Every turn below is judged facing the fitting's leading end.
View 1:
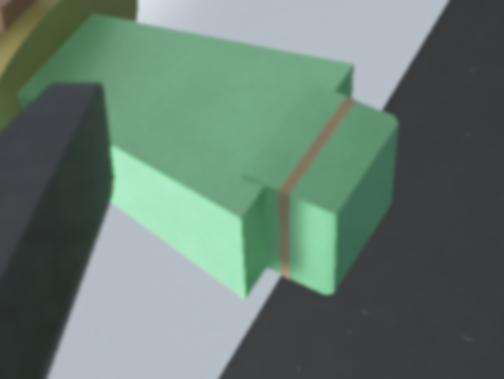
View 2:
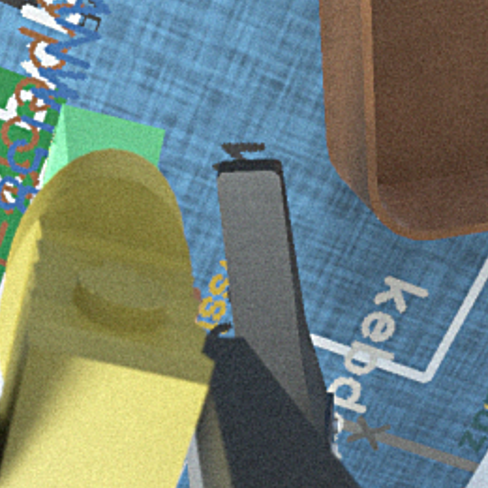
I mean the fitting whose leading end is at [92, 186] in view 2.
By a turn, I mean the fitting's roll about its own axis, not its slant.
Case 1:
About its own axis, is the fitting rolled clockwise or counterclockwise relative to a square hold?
Counterclockwise
